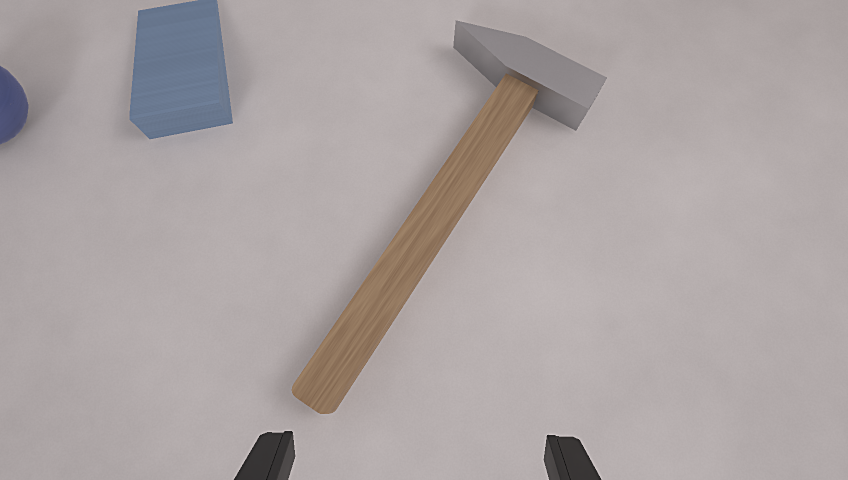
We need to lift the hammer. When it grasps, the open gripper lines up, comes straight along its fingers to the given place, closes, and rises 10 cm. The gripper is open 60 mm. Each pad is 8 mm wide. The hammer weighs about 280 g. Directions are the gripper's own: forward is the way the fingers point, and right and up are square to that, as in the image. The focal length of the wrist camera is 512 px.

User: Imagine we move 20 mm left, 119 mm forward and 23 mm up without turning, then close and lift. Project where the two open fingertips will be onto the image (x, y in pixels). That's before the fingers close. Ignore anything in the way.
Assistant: (308, 200) and (445, 202)

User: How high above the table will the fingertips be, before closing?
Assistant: 38 mm

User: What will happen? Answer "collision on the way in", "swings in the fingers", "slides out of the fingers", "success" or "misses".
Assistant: misses

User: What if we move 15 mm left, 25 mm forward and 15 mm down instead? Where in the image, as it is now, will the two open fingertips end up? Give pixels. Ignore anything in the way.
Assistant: (267, 419) and (470, 422)

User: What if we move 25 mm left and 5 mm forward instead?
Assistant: (197, 427) and (439, 431)

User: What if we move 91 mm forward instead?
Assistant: (348, 276) and (496, 279)

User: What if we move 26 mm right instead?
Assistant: (402, 444) and (652, 448)

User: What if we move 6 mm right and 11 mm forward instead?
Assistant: (328, 412) and (558, 415)

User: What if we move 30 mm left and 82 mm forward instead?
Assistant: (266, 285) and (421, 287)
